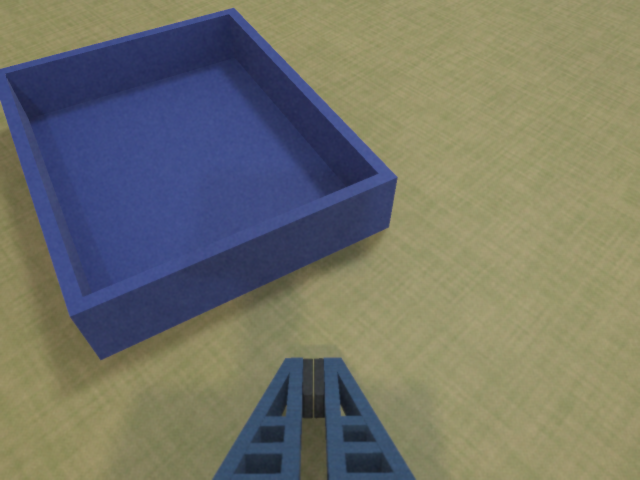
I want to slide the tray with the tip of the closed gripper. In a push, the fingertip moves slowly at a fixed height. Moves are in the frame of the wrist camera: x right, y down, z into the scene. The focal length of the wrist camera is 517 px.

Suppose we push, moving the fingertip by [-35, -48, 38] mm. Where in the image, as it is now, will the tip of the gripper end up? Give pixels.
[207, 191]

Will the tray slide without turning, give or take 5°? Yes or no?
Yes
